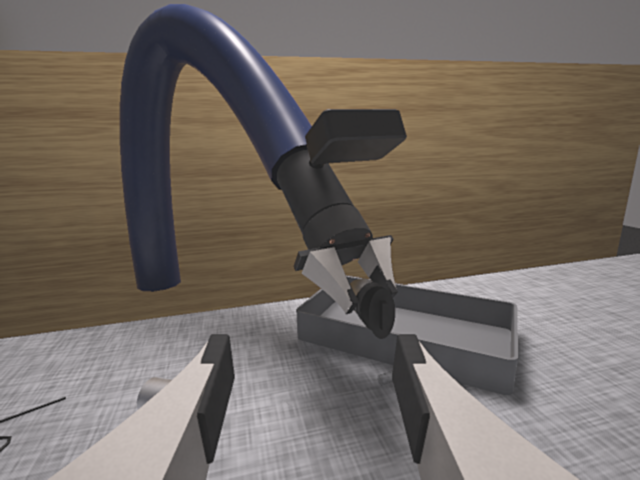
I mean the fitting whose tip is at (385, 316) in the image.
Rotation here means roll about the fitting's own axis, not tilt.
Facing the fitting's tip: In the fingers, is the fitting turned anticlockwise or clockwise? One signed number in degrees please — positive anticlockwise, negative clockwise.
-5
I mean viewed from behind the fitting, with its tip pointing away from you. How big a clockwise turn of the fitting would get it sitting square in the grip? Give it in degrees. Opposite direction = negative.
5
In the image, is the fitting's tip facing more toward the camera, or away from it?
Toward
